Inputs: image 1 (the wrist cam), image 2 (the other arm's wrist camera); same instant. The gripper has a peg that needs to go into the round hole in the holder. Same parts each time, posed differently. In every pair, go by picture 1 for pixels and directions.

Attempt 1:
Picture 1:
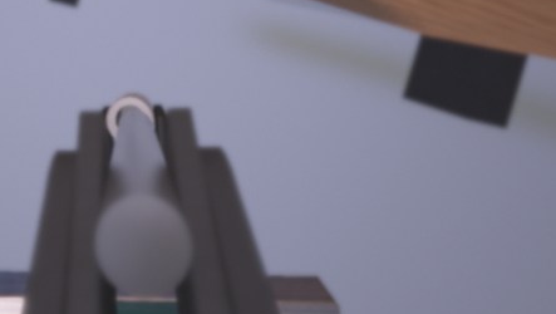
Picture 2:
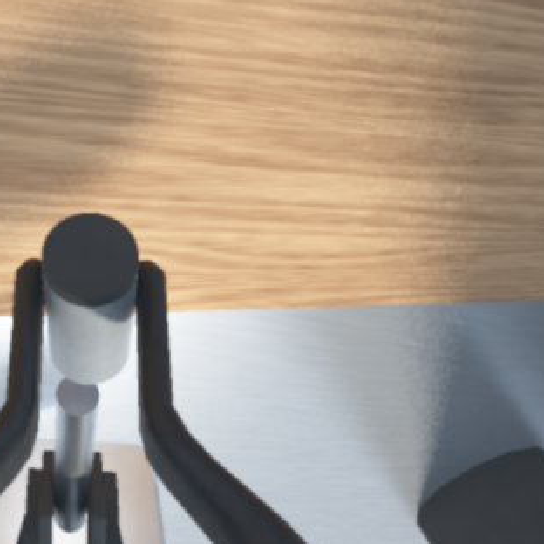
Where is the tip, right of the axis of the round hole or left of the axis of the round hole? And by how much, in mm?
1.7 mm right
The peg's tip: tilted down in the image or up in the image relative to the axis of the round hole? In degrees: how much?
2° up
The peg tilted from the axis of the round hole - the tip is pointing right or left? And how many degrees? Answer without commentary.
2° left
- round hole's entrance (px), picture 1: (130, 120)

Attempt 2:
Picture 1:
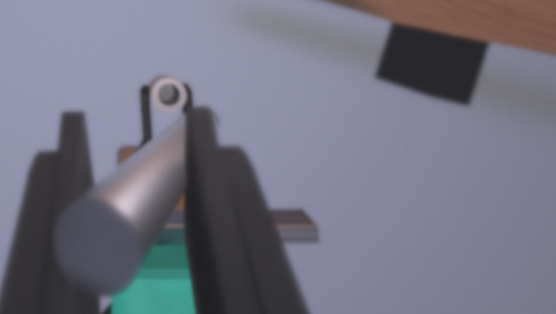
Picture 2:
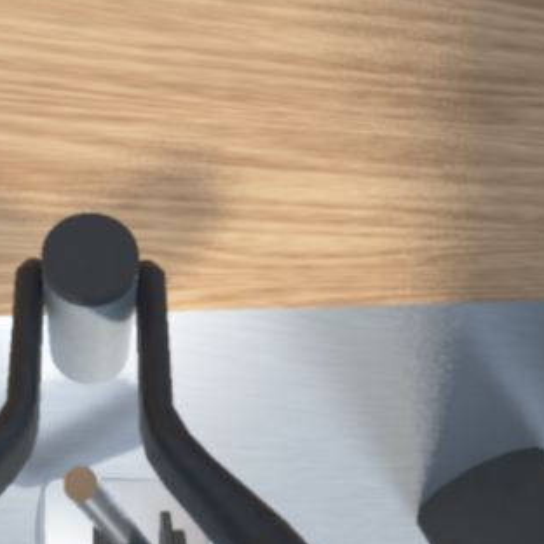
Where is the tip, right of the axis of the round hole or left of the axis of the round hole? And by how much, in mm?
1.5 mm right
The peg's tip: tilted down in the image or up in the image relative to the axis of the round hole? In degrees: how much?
2° up
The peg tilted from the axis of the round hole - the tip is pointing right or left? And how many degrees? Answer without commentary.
15° right
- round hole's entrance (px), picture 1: (169, 94)

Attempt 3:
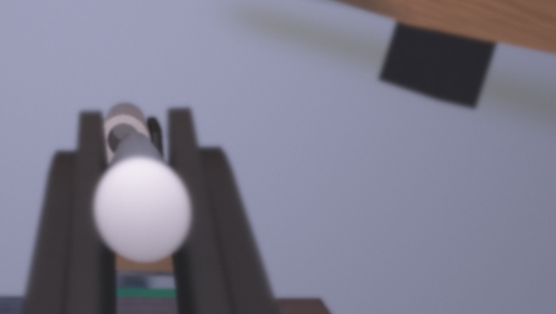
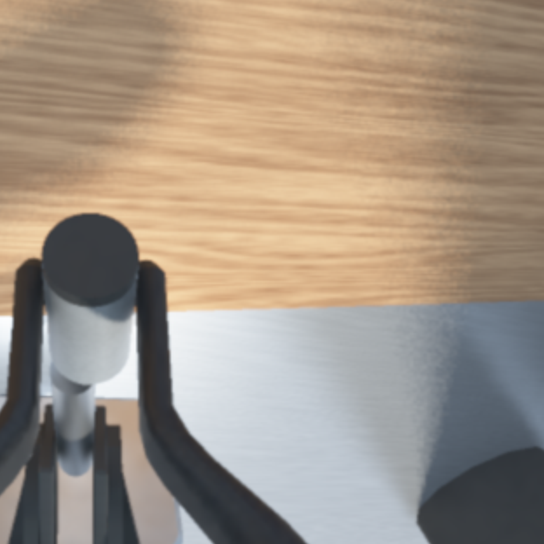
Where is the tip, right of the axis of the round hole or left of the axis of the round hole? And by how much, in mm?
2.3 mm right
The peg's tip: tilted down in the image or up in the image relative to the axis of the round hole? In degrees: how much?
6° down
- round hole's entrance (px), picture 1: (123, 140)

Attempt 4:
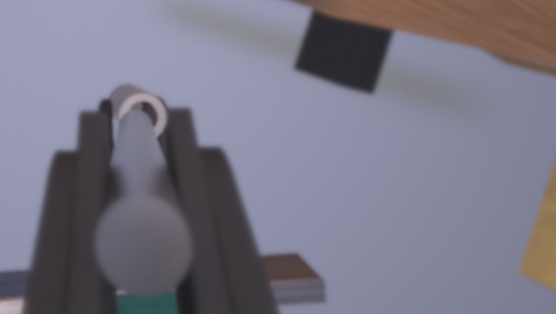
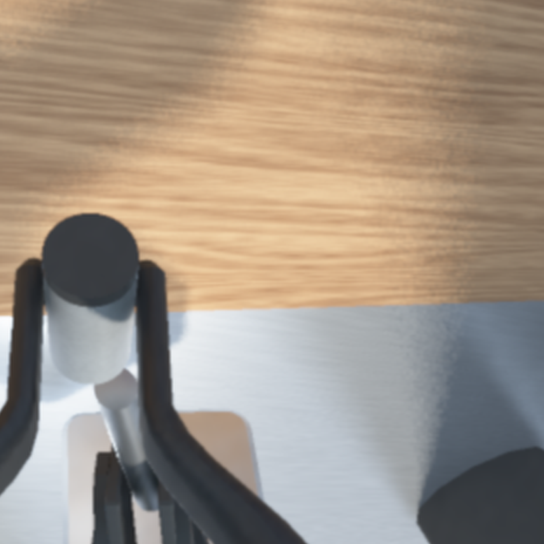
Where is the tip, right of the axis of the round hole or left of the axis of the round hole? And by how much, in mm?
3.8 mm left
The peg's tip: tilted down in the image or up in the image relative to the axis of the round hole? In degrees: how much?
1° down
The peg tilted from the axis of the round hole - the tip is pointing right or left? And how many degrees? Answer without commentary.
8° right
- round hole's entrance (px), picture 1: (143, 116)

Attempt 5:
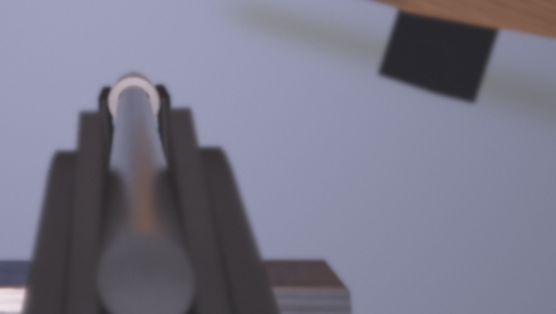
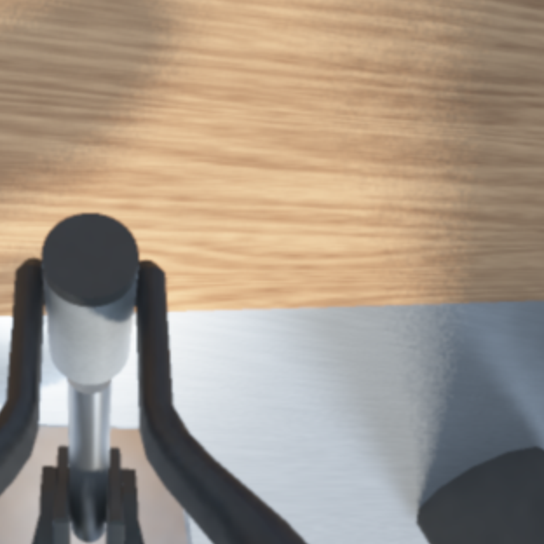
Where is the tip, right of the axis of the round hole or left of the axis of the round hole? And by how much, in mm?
0.0 mm
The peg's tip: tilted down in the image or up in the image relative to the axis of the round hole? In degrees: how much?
6° up
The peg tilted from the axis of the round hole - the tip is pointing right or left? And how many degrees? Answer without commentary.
0°
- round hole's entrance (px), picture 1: (134, 101)
